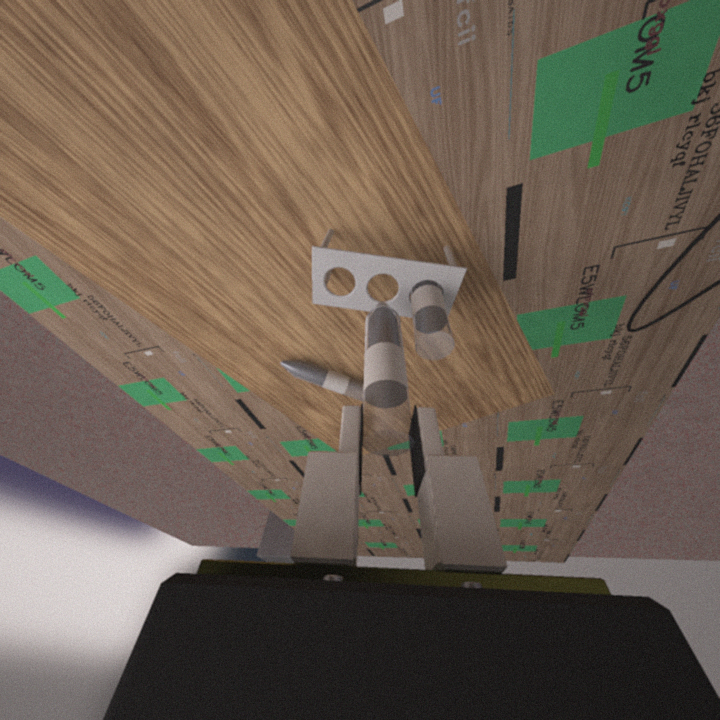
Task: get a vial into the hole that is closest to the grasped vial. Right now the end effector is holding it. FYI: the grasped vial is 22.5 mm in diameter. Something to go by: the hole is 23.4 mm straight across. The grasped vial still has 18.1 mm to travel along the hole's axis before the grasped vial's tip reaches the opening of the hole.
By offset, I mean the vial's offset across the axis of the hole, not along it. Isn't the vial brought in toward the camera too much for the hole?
No
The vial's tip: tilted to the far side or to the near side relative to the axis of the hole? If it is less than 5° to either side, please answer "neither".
neither
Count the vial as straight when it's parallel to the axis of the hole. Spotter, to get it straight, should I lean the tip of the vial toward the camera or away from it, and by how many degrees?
Away from the camera, 2°
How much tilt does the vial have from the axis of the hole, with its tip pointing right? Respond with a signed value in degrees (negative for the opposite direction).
-3
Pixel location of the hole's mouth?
(383, 289)
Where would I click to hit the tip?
(382, 304)
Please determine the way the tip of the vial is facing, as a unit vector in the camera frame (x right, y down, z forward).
[0.04, -0.70, 0.71]
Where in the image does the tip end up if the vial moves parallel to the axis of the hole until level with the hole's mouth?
(382, 291)
